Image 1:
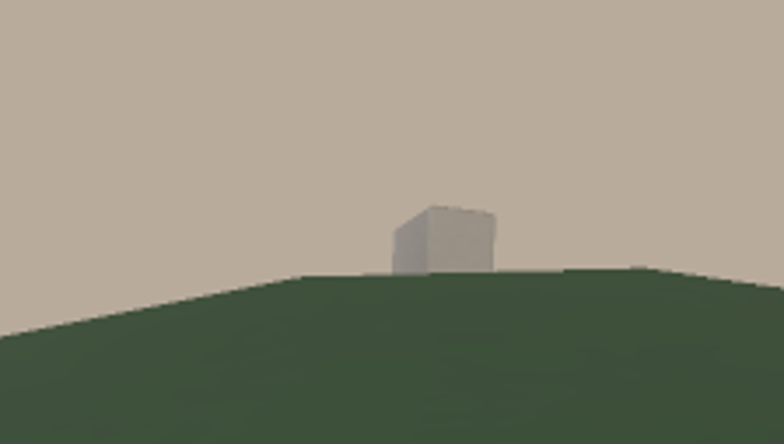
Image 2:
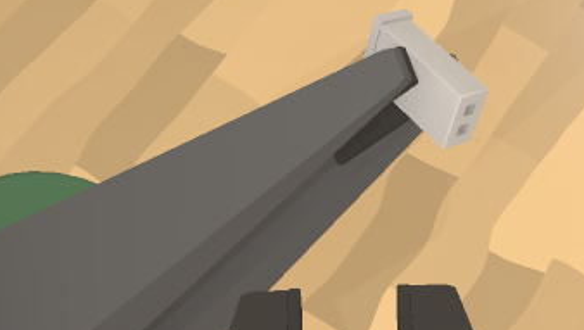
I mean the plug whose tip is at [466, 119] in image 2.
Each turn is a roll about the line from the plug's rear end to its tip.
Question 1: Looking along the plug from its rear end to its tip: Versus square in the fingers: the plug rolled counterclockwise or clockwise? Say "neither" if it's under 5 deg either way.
Clockwise

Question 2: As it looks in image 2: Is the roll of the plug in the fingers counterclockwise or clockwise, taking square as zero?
Counterclockwise

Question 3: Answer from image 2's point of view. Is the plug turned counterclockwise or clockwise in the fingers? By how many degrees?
Counterclockwise, 17 deg

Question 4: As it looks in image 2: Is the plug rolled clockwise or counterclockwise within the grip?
Counterclockwise
